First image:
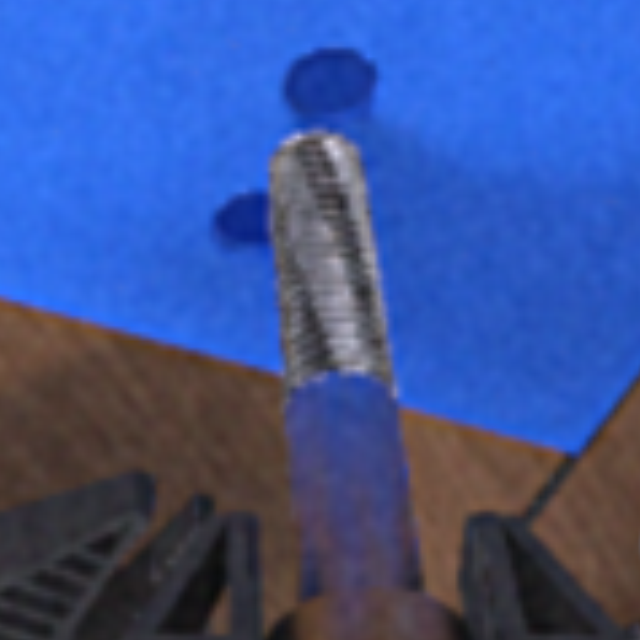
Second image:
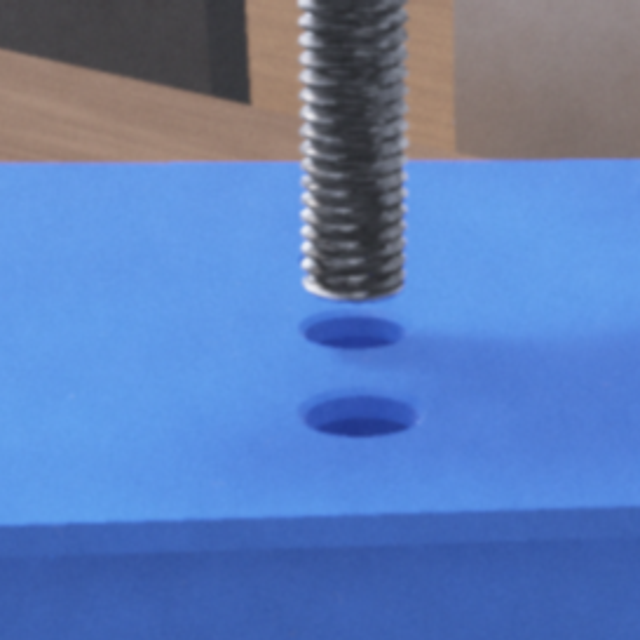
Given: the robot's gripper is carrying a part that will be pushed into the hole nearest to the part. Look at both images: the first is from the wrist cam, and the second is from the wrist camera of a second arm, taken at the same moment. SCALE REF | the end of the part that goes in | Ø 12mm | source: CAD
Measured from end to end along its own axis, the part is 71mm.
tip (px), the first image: (315, 164)
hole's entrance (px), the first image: (332, 91)
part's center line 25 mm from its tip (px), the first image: (331, 317)
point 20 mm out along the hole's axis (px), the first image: (344, 196)
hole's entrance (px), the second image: (355, 328)
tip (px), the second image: (354, 287)
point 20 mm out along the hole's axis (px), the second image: (351, 161)
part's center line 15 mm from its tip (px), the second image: (354, 157)
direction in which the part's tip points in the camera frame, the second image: [-0.06, 0.87, 0.49]
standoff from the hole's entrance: 7 mm
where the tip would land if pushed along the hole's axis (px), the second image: (356, 347)
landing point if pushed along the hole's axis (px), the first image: (312, 127)
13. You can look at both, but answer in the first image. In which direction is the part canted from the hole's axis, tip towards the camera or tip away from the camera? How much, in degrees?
1.4° towards
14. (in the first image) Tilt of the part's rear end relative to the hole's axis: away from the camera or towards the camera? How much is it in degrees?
1.4° away
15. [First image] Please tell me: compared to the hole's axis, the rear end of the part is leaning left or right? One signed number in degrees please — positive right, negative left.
0.8
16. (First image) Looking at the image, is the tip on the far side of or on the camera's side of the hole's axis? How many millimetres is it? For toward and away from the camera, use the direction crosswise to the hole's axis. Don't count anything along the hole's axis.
6 mm to the far side
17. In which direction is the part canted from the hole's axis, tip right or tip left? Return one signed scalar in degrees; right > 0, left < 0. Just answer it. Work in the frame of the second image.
-1.4
